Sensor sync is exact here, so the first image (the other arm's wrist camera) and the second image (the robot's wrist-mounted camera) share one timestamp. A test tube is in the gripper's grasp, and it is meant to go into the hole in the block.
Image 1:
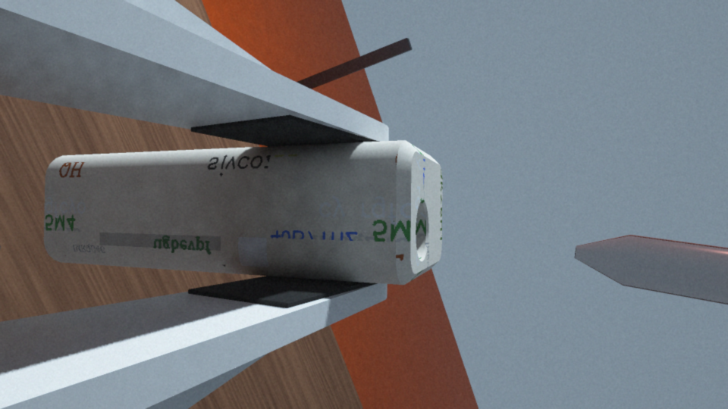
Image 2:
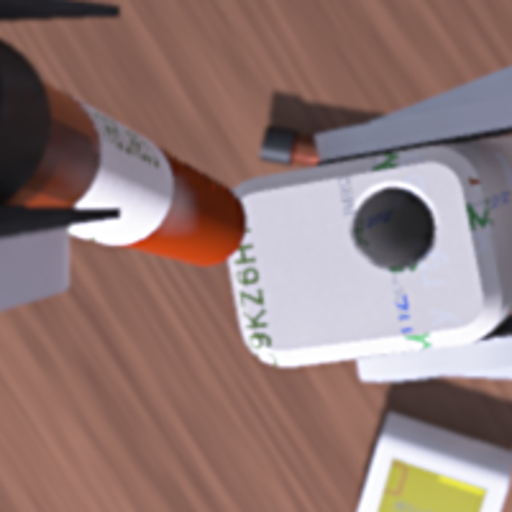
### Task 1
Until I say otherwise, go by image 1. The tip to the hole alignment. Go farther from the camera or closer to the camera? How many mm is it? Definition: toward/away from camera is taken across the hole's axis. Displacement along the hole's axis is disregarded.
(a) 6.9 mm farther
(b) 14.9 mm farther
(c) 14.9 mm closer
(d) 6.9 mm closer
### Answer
c
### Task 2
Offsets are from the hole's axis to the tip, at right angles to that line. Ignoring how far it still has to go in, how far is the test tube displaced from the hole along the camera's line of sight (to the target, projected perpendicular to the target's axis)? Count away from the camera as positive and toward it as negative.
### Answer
+14.9 mm
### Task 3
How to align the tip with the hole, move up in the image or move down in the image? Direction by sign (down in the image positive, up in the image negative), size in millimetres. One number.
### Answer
-3.3
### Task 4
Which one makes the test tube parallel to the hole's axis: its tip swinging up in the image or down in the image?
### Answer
Down
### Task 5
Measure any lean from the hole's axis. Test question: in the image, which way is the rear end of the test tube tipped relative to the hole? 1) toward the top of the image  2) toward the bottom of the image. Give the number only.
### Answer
2
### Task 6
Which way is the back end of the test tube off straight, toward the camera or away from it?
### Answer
Toward the camera, by 8°.
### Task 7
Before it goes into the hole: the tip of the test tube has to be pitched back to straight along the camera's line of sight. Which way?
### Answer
Toward the lens
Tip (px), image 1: (575, 251)
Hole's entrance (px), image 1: (422, 230)
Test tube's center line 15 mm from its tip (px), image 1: (663, 265)
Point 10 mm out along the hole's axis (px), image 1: (475, 231)
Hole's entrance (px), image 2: (393, 227)
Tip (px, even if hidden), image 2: (218, 228)
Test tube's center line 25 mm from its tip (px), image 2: (175, 210)
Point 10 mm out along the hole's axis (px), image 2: (377, 232)
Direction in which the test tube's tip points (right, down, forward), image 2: [0.30, 0.14, 0.94]
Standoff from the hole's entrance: 28.3 mm
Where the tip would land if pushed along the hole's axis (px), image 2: (281, 213)
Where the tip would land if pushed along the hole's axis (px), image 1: (436, 247)
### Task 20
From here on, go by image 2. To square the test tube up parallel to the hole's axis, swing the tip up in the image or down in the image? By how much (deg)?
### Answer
9 degrees up
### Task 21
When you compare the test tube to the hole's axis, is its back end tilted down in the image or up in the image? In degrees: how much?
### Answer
9 degrees up
